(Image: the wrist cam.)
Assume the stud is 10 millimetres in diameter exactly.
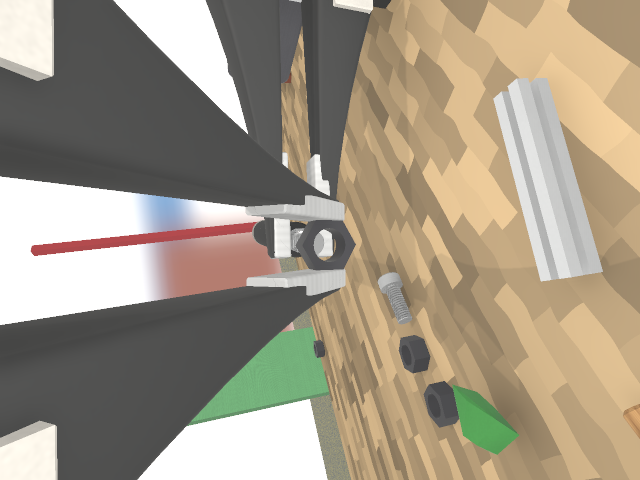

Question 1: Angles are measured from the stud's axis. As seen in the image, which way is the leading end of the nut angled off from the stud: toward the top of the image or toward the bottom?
bottom
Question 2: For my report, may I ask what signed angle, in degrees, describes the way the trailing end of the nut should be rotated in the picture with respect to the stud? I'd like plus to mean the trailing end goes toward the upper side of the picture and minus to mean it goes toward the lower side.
-4°
